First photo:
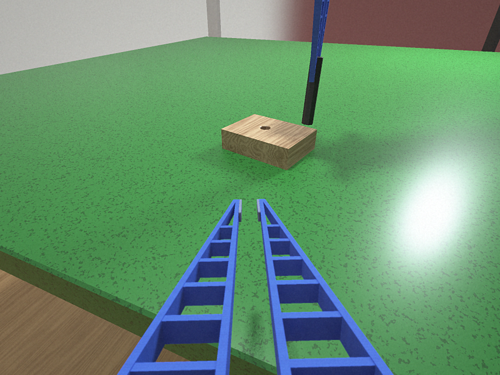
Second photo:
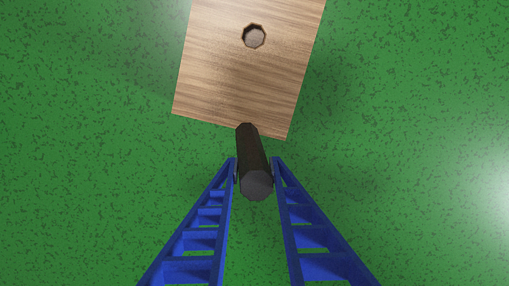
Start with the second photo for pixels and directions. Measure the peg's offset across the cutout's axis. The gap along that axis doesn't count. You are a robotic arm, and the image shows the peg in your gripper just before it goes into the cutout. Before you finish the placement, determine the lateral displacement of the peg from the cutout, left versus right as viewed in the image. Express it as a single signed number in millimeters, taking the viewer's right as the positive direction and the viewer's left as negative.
-3.5 mm
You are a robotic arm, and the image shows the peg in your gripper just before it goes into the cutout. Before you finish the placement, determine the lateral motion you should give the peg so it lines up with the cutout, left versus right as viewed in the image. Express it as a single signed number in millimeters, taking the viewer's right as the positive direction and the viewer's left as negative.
+3.5 mm
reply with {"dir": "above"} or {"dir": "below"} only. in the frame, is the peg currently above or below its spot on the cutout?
{"dir": "below"}
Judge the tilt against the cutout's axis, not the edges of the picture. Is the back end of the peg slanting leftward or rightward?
It slants rightward.
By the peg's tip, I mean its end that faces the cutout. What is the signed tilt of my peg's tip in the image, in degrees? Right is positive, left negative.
-4°
